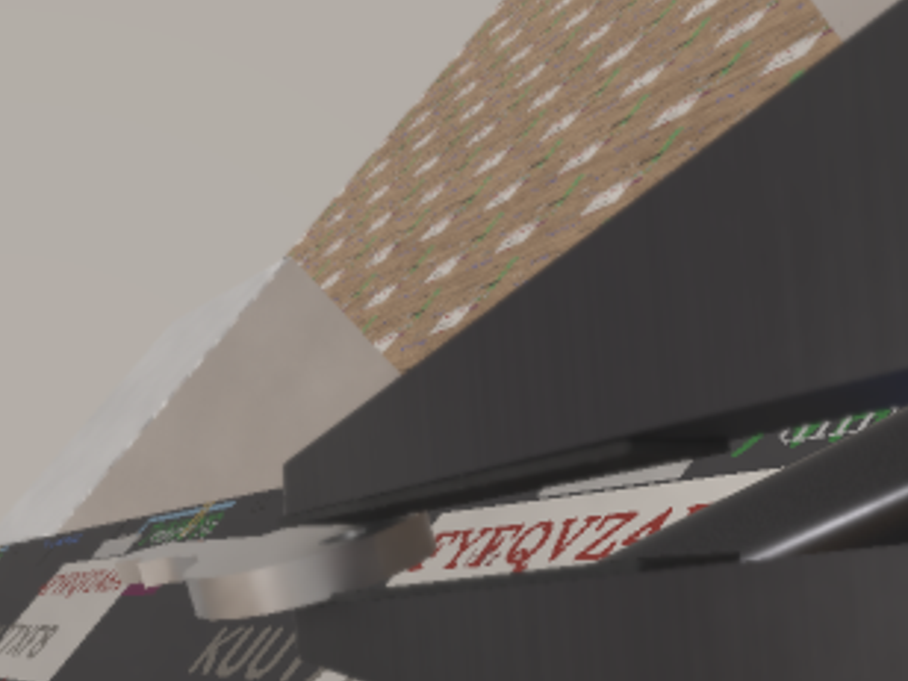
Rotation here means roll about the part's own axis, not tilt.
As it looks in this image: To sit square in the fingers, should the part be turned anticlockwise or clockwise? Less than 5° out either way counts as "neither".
Clockwise
